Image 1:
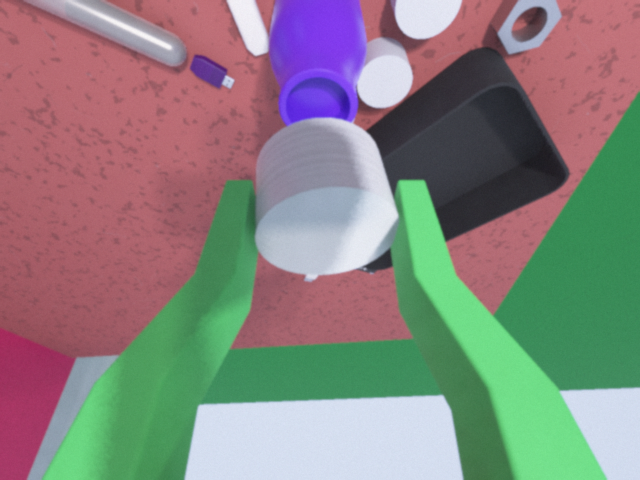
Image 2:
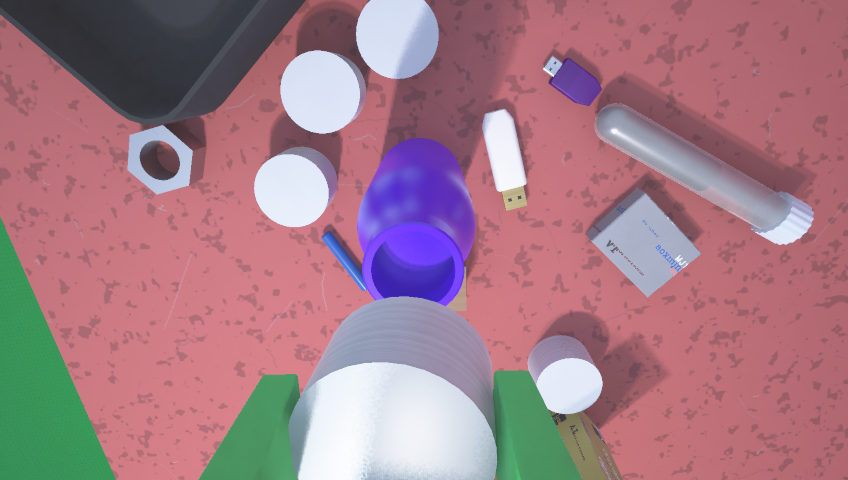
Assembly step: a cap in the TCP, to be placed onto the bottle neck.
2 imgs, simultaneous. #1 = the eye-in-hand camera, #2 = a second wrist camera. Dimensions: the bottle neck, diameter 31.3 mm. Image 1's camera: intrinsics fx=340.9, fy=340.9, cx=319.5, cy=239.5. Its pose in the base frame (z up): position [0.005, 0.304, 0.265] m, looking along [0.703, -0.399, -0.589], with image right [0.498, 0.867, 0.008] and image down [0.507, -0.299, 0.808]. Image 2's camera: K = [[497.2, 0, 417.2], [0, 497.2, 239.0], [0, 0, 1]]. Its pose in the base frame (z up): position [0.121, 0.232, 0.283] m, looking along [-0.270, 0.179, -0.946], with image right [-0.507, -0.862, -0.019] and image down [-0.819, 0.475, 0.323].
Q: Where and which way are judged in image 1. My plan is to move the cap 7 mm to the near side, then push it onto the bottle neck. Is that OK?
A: No. That move goes the wrong way. Swing the cap's tail end 5° left, pivoting on its leading end. Shift the cap 7 mm to the far side. Then slide it straight on.
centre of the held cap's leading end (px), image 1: [318, 171]
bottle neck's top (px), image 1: [318, 108]
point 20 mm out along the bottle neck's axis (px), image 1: [318, 140]
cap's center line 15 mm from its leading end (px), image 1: [323, 207]
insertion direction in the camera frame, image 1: [-0.01, -0.81, 0.59]
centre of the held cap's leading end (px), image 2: [408, 371]
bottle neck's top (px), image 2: [413, 271]
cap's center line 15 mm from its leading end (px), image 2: [398, 415]
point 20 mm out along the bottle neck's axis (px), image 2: [411, 300]
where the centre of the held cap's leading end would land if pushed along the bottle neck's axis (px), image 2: [413, 291]
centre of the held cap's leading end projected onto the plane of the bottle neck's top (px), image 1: [318, 92]
